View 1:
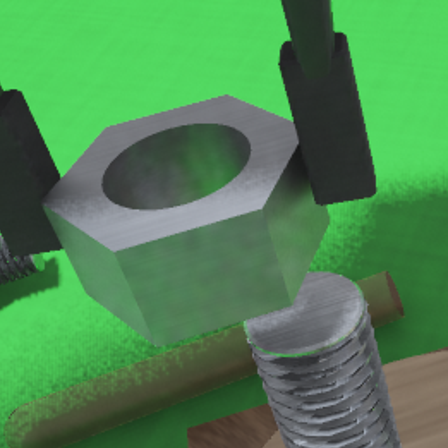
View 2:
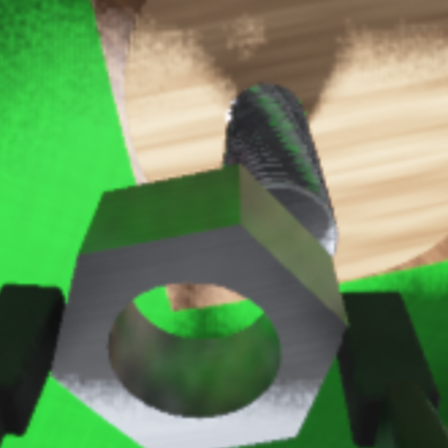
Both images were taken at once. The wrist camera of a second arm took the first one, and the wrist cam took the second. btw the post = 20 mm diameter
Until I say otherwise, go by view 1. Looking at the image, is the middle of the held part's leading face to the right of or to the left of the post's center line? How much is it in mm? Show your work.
Leading end at x=211, y=258, post at x=303, y=308
Gap along the axis ≈ 12.3 mm
Pushed straight on, it lands at x=233, y=319
Its miss has a component of 69.5 px left
Scale that way ≈ 6.49 px/mm
Offset = 69.5 / 6.49 = 10.7 mm
Answer: Left, 10.7 mm
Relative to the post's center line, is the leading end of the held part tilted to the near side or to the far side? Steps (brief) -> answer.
If it were straight, the held part would be seen about 56° from end-on
It's seen about 53° from end-on
Its tail end leans 56 - 53 = 3° to the near side, so its leading end points to the far side
Answer: Far side
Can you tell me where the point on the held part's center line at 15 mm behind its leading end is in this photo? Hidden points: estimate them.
x=181, y=175
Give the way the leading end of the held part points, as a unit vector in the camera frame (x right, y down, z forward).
[0.14, 0.77, 0.62]
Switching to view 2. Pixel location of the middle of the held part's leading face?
x=200, y=280
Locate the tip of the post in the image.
x=276, y=242
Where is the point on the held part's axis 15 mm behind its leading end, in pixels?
x=194, y=345
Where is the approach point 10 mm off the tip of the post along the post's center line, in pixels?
x=279, y=273
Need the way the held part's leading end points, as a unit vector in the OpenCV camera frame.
[-0.02, -0.32, 0.95]
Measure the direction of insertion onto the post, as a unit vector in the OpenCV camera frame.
[-0.01, -0.28, 0.96]
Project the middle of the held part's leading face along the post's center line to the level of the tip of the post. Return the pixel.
x=205, y=241
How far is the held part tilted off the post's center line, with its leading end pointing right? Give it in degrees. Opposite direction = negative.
-1
